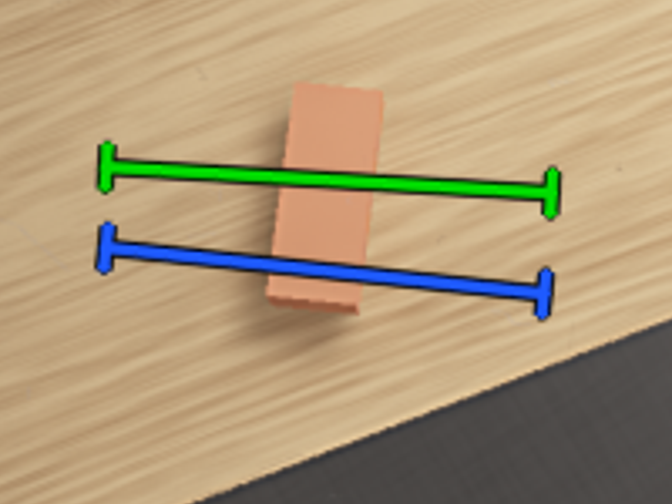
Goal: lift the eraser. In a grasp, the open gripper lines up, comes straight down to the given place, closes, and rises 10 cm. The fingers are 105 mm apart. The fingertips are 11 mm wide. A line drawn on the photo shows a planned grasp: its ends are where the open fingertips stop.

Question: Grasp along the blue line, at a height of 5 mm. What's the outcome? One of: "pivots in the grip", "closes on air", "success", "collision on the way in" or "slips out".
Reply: success
